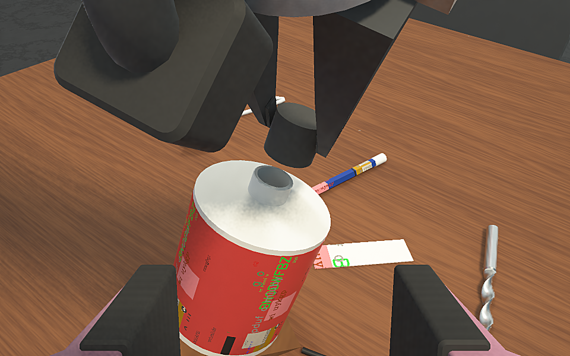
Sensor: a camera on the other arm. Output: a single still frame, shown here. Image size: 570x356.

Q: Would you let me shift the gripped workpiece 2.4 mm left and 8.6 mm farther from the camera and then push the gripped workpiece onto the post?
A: No. That move goes the wrong way. Shift the gripped workpiece 2.4 mm left and 8.6 mm closer to the camera. Then slide it straight on.

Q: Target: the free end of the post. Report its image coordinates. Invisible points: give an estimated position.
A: [273, 176]

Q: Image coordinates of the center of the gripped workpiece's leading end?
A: [288, 153]

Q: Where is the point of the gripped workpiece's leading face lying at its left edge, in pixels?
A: [264, 144]

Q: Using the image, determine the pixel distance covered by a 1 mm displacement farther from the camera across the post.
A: 1.1

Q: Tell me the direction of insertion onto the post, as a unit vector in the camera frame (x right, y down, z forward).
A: [-0.31, 0.80, 0.51]

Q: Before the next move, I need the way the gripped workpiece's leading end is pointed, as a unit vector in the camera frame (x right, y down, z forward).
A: [-0.31, 0.80, 0.51]

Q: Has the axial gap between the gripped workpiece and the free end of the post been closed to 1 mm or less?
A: no

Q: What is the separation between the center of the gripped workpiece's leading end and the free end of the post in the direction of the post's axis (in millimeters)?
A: 10.0 mm

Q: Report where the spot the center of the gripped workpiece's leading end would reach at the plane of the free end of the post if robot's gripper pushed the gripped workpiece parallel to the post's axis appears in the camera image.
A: [281, 170]
